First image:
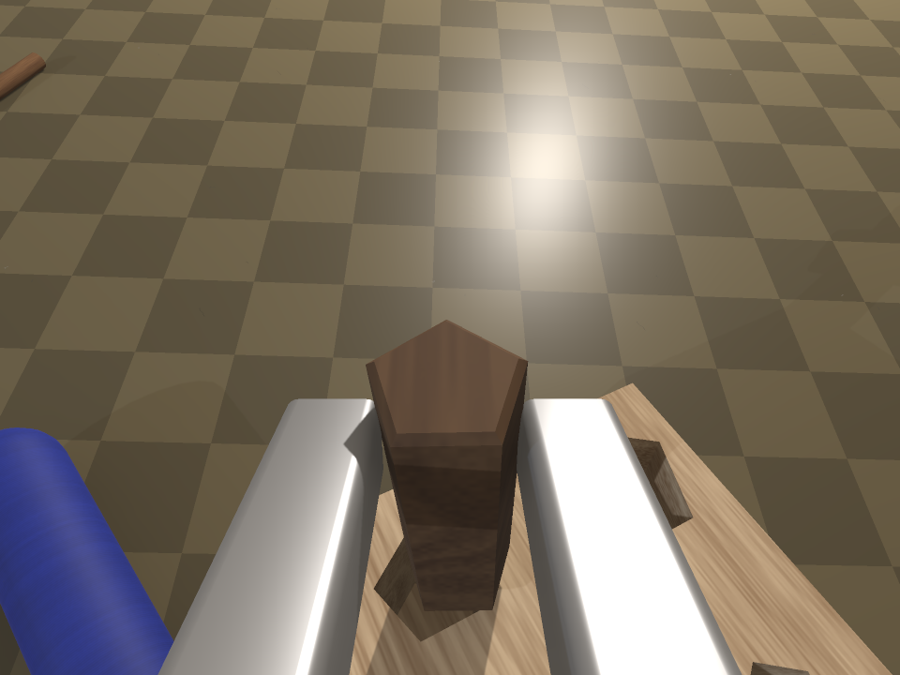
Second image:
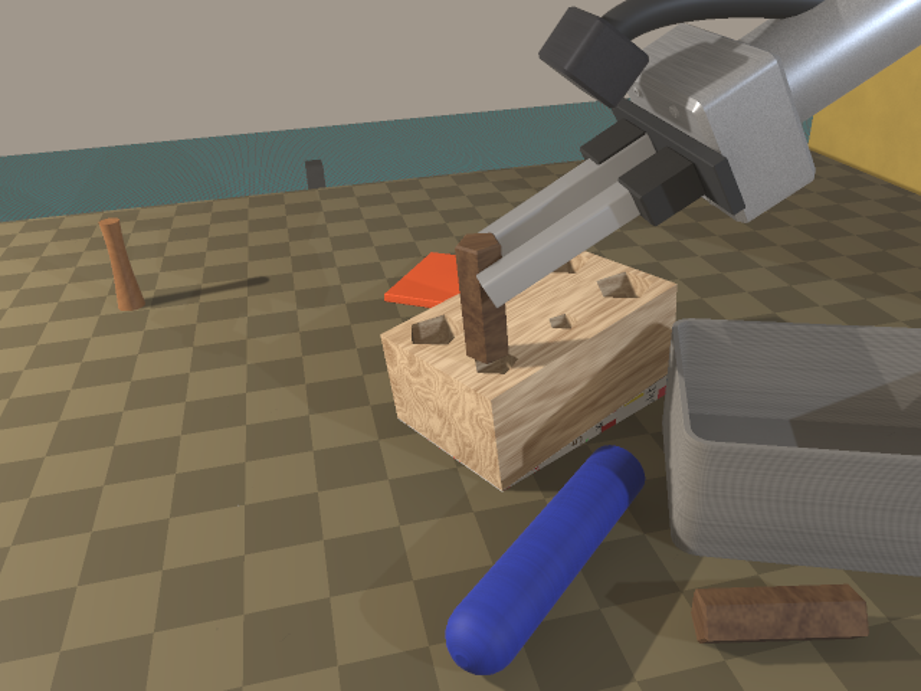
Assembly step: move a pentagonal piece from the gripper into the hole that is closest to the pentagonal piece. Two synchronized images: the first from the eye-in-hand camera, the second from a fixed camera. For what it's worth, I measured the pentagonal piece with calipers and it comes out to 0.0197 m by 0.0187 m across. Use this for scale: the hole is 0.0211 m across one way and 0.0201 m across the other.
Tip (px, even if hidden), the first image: [458, 565]
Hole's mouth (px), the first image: [432, 579]
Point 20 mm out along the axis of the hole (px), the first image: [429, 534]
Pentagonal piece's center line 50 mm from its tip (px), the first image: [448, 417]
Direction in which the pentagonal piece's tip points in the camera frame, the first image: [0.03, 0.66, 0.75]
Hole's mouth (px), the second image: [494, 362]
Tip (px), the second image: [488, 353]
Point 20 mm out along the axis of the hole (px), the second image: [490, 325]
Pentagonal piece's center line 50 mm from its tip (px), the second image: [479, 258]
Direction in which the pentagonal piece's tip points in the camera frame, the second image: [0.09, 0.82, 0.57]
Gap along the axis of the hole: 3 mm
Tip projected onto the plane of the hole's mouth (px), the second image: [488, 357]
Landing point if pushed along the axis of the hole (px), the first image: [457, 571]

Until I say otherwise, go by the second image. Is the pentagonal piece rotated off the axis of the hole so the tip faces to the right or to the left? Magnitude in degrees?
Left, 1 degree

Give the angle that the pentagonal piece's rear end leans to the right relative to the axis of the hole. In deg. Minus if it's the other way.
+1

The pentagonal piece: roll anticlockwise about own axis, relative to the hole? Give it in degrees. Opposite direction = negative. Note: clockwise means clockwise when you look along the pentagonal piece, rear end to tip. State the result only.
-27

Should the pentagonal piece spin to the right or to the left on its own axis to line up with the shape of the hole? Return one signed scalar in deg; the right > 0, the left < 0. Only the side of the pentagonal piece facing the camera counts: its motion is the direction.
+27

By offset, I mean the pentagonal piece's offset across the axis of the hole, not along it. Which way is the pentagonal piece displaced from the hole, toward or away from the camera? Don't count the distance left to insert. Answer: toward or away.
away

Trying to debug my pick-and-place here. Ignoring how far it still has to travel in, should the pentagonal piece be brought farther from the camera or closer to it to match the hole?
Closer

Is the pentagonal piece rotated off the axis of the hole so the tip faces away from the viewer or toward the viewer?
Away

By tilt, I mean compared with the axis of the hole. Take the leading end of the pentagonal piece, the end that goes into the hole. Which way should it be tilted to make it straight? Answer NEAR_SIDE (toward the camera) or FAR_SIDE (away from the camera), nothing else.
NEAR_SIDE

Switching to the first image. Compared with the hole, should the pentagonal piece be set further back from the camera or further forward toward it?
Further forward
